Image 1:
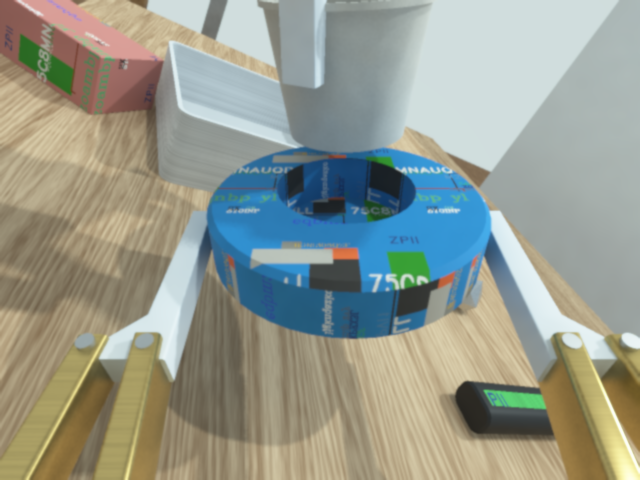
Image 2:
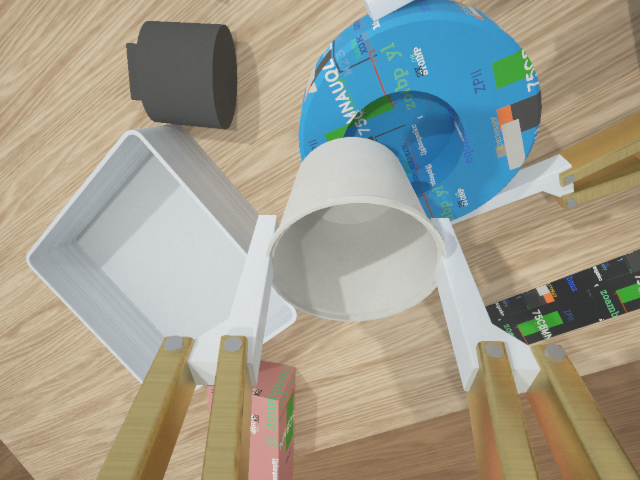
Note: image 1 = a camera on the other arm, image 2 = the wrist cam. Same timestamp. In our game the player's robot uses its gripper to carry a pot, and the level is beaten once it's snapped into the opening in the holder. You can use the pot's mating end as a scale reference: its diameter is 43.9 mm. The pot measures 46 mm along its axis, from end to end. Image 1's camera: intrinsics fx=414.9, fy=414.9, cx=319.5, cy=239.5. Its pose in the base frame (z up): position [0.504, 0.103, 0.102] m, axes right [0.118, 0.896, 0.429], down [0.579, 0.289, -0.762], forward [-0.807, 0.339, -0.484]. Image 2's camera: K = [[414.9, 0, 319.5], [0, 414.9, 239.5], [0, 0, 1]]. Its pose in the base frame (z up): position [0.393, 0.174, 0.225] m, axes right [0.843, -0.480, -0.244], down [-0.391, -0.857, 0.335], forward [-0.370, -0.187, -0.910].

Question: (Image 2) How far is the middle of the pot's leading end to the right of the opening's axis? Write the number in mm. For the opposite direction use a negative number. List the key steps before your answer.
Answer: Leading end at [349, 184], opening at [401, 149]
Gap along the axis ≈ 12.3 mm
Pushed straight in, it lands at [349, 168]
Its miss has a component of 54.9 px to the left
Scale that way ≈ 2.4 px/mm
Offset = 54.9 / 2.4 = 22.9 mm
Answer: -22.9

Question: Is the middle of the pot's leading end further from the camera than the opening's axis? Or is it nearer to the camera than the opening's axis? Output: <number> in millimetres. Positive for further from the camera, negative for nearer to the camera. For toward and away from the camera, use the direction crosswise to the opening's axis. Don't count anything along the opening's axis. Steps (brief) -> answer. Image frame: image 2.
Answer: Image 2: leading end at [349, 184], opening at [401, 149]
Image 1: leading end at [346, 130], opening at [346, 186]
Let g be the gap along the axis, d the offset away from image 2's camera, and s the offset to the right in image 2
s ≈ -22.9 mm
In image 2 it looks 7.9 mm out along the axis: 0.52 g + 0.85 d + 0.1 s = 7.9
In image 1 it looks 21.7 mm out along the axis: 0.89 g + 0.08 d - 0.46 s = 21.7
Solving: g = 12.1 mm, d = 4.6 mm
Answer: 4.6

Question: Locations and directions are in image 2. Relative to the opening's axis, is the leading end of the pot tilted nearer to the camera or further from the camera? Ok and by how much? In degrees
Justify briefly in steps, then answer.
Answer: Leading end at [349, 184]
30 mm back along its center line: [353, 235]
If it were straight, that would be at [352, 233]
The difference has a component of 2.4 px further from the camera
At about 2.1 px/mm, that's 2.4 / 2.1 = 1.1 mm
Its rear end leans asin(1.1 / 30) = 2° that way, so its leading end points nearer to the camera
Answer: 2° nearer
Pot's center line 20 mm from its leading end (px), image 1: [346, 77]
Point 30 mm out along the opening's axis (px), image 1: [349, 102]
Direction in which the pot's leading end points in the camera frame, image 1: [0.04, 0.82, 0.57]
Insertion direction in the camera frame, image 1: [0.00, 0.82, 0.57]
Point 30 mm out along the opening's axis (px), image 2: [412, 192]
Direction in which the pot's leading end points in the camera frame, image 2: [0.01, -0.70, 0.71]
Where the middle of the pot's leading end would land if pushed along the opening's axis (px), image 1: [345, 159]
